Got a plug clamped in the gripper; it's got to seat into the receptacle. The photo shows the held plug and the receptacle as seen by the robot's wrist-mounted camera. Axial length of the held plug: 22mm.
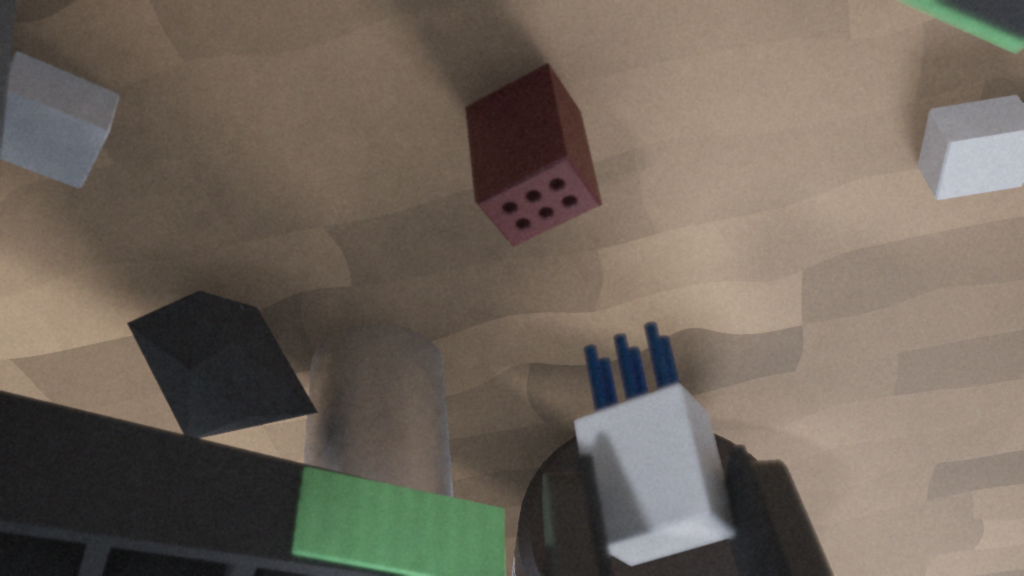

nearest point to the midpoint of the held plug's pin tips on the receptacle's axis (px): [569, 382]
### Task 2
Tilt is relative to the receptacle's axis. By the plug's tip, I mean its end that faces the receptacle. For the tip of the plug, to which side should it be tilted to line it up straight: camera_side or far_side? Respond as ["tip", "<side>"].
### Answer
["tip", "far_side"]
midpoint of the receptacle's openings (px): [539, 205]
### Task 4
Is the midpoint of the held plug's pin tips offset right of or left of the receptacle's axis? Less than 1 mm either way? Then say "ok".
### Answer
right
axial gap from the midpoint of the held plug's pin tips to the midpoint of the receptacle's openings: 29.2 mm
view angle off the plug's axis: 61 degrees
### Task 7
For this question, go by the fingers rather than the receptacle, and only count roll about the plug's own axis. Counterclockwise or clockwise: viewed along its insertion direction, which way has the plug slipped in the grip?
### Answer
It has slipped counterclockwise in the grip.
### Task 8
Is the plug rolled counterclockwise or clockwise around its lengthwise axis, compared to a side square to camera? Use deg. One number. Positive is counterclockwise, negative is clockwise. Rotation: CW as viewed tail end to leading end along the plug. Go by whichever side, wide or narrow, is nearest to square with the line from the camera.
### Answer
18
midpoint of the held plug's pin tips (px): [626, 343]
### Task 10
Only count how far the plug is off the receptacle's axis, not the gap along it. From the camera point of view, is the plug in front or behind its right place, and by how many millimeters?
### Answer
In front, 4.9 mm
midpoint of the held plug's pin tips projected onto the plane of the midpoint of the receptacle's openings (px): [587, 166]
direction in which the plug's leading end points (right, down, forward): [-0.12, -0.83, 0.55]
